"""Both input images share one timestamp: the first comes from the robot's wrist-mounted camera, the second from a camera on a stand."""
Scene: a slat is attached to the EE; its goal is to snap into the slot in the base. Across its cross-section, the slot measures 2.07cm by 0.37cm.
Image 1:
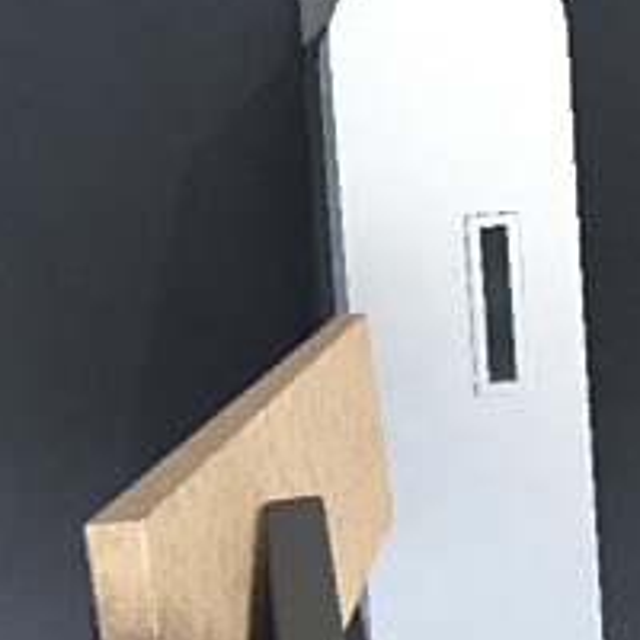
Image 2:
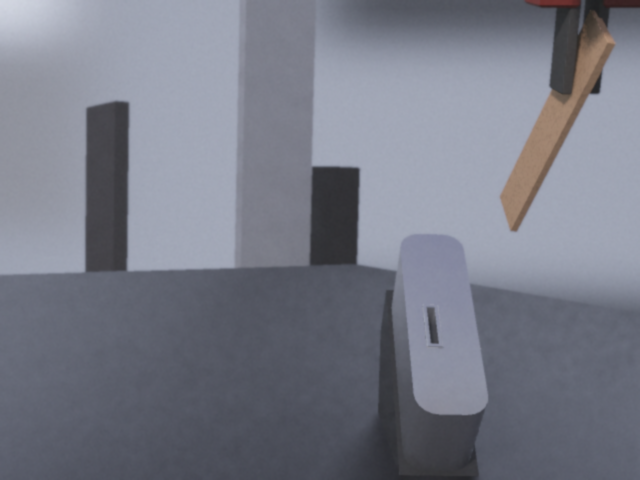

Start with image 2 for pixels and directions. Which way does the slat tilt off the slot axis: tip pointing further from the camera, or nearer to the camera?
nearer
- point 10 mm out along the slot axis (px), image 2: (435, 310)
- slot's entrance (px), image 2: (432, 324)
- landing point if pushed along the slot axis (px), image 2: (480, 319)
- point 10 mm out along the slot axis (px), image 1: (509, 310)
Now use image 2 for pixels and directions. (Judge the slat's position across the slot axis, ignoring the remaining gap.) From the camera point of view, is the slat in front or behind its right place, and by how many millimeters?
Behind, 9.8 mm
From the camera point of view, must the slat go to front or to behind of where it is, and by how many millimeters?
To front, 9.8 mm
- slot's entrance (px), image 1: (498, 304)
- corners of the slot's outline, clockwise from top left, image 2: (426, 306), (434, 307), (439, 343), (430, 343)
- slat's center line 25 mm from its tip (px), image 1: (329, 469)
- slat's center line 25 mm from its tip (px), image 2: (532, 166)
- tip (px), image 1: (366, 416)
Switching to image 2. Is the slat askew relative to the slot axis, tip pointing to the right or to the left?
left
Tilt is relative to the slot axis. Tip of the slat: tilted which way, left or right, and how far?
10° to the left
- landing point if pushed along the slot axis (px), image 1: (336, 344)
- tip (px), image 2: (507, 214)
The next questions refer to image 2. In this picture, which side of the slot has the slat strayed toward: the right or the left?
It has strayed toward the right.
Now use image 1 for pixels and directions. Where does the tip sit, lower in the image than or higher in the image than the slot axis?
lower
